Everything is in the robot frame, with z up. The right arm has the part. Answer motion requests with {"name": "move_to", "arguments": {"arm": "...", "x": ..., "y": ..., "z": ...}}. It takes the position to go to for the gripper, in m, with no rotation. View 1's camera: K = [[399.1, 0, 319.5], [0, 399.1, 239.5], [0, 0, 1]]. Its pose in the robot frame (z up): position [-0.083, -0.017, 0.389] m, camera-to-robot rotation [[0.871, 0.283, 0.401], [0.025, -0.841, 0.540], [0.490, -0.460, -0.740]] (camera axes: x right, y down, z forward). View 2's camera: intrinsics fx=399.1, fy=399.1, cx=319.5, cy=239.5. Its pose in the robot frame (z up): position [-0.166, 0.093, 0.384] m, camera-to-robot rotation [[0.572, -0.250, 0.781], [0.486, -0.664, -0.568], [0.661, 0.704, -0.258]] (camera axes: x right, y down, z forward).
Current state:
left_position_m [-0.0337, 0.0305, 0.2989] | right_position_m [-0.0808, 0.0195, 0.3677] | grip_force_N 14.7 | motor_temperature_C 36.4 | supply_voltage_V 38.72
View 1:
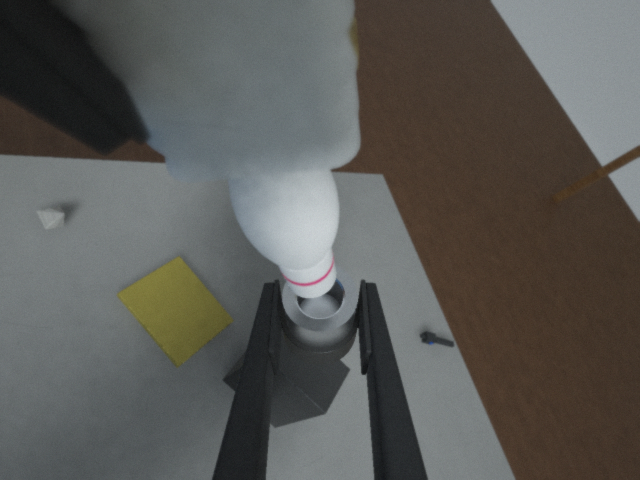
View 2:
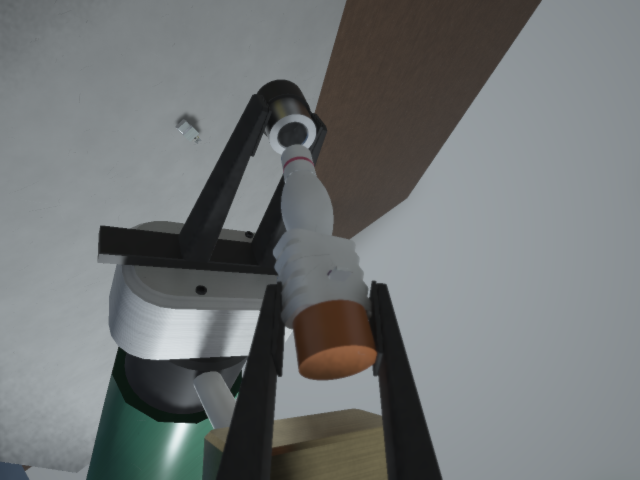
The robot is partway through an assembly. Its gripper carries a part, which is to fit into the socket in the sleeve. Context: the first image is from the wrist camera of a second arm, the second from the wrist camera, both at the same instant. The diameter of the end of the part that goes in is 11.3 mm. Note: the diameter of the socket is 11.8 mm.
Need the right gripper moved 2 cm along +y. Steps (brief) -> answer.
Now at [-0.0808, 0.0195, 0.3677]
Move by [0.0000, 0.0200, 0.0000]
x: -0.0808 + 0.0000 = -0.0808
y: 0.0195 + 0.0200 = 0.0395
z: 0.3677 + 0.0000 = 0.3677
So: {"name": "move_to", "arguments": {"arm": "right", "x": -0.0808, "y": 0.0395, "z": 0.3677}}

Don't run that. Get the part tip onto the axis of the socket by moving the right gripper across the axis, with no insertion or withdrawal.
{"name": "move_to", "arguments": {"arm": "right", "x": -0.0791, "y": 0.0205, "z": 0.3686}}
